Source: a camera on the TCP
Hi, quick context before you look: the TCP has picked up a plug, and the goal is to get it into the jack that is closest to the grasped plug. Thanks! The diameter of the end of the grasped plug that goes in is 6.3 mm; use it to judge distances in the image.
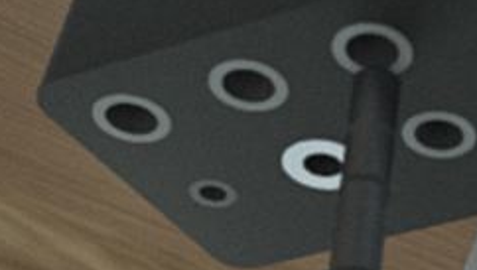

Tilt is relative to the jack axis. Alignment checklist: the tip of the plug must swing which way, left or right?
right

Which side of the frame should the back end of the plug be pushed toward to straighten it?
Left

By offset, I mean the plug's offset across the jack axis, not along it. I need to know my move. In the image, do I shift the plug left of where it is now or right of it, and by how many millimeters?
Left of it, 1 mm

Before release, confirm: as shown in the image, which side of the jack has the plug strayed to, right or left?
Right

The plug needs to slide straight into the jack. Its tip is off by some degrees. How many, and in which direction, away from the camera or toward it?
9 degrees, toward the camera.

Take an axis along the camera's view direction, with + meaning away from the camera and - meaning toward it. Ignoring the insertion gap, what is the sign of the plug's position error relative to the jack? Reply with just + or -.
+

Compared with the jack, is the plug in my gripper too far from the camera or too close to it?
It's too far from the camera.

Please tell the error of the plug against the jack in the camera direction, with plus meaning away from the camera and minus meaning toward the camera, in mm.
+4 mm
